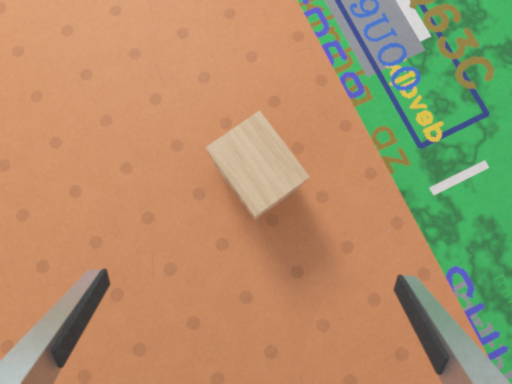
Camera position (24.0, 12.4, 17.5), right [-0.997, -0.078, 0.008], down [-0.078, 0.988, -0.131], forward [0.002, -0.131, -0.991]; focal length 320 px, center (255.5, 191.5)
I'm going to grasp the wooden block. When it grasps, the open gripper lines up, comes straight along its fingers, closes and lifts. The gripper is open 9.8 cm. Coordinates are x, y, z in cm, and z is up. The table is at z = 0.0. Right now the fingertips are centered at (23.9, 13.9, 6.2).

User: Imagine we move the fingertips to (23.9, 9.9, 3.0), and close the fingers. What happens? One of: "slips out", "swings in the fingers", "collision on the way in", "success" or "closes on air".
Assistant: success

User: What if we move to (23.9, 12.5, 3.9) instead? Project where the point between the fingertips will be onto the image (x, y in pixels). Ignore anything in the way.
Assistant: (255, 238)

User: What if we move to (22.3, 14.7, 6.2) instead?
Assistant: (298, 307)
